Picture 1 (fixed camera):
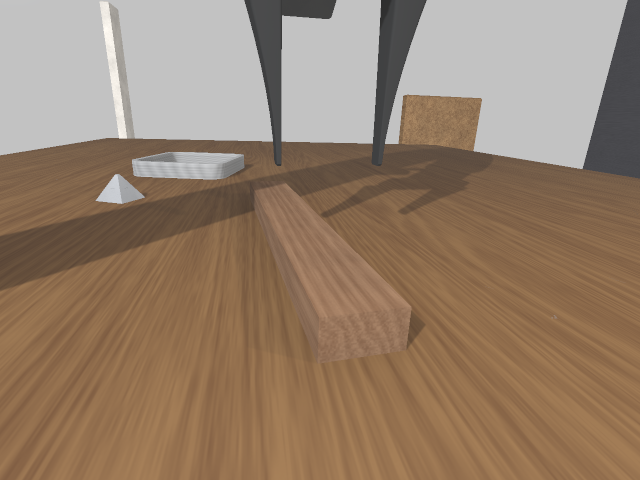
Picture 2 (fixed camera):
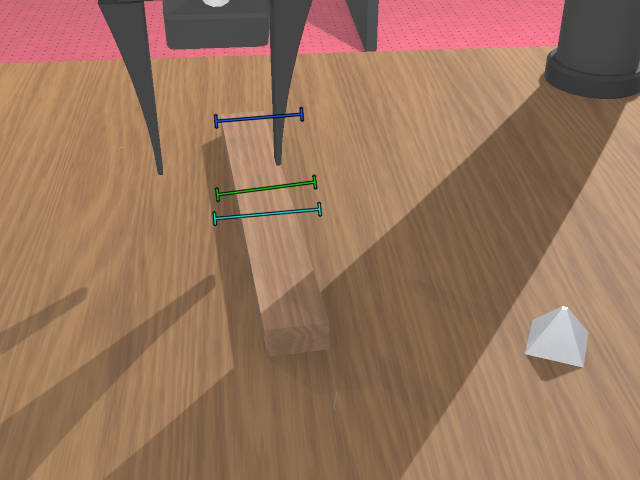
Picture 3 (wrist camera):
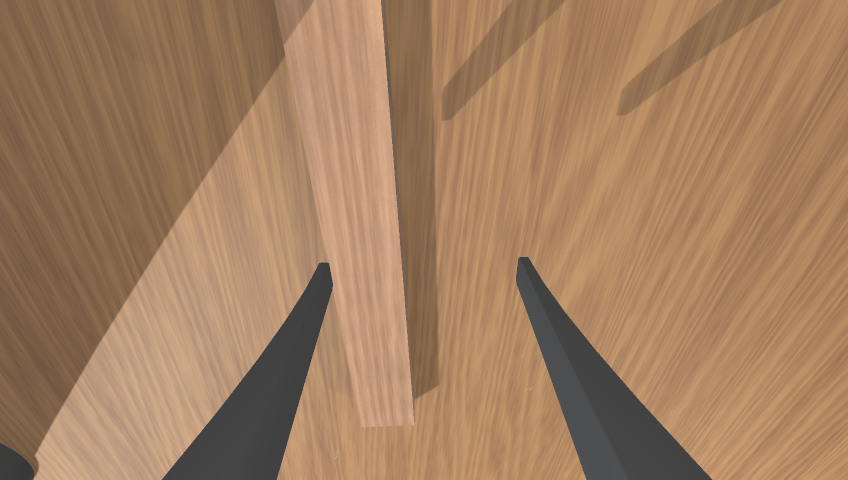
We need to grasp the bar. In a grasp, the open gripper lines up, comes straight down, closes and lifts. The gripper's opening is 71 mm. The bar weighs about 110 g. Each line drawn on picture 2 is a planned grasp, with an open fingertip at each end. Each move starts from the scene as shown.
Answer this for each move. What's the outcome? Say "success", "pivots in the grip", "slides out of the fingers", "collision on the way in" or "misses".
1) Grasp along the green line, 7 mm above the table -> success
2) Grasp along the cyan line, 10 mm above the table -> success
